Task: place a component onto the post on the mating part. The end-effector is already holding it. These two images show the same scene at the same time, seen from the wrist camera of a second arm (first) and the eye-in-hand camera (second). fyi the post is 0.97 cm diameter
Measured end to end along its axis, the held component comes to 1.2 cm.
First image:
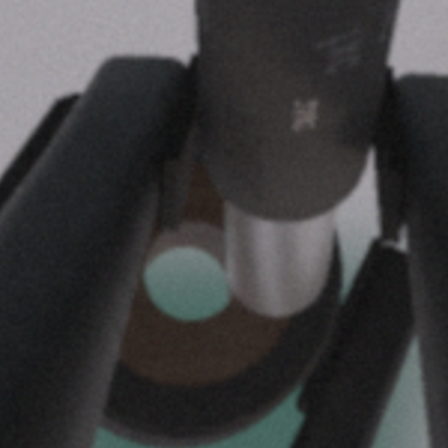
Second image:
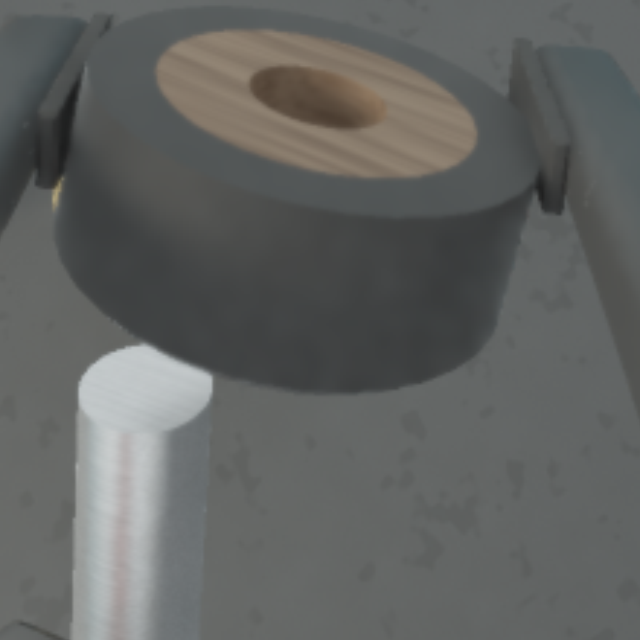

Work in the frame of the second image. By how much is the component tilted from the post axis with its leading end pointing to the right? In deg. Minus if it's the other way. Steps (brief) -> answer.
Leading end at [280, 255]
10 mm back along its center line: [311, 126]
If it were straight, that would be at [288, 127]
The difference has a component of 23.0 px to the right
At about 14.37 px/mm, that's 23.0 / 14.37 = 1.6 mm
Its rear end leans asin(1.6 / 10) = 9° that way, so its leading end points to the left
=> -9
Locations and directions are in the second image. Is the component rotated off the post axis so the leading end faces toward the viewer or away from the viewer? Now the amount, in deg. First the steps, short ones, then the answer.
Leading end at [280, 255]
10 mm back along its center line: [311, 126]
If it were straight, that would be at [288, 127]
The difference has a component of 3.3 px away from the viewer
At about 6.93 px/mm, that's 3.3 / 6.93 = 0.5 mm
Its rear end leans asin(0.5 / 10) = 3° that way, so its leading end points toward the viewer
=> Toward, 3 degrees
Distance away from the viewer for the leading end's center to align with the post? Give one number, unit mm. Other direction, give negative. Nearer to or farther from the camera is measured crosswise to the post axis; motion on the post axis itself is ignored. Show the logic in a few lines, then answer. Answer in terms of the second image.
The second image: leading end at [280, 255], post at [146, 387]
The first image: leading end at [192, 269], post at [277, 264]
Let g be the gap along the axis, d the offset away from the second image's camera, and s the offset to the right in the second image
s ≈ 9.1 mm
In the second image it looks 8.1 mm out along the axis: 0.79 g + 0.61 d - 0.03 s = 8.1
In the first image it looks 1.0 mm out along the axis: 0.32 g - 0.84 d - 0.44 s = 1.0
Solving: g = 11.7 mm, d = -1.5 mm
=> 1.5
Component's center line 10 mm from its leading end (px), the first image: [185, 288]
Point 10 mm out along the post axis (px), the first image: [274, 297]
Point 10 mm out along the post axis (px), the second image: [151, 266]
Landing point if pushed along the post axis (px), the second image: [270, 399]
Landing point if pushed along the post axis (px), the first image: [189, 229]
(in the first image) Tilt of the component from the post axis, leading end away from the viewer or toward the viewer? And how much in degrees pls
Toward, 7 degrees
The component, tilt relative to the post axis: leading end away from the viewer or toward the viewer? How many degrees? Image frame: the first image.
Toward, 7 degrees
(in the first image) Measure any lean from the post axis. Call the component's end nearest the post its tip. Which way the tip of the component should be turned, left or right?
It should be turned to the left.
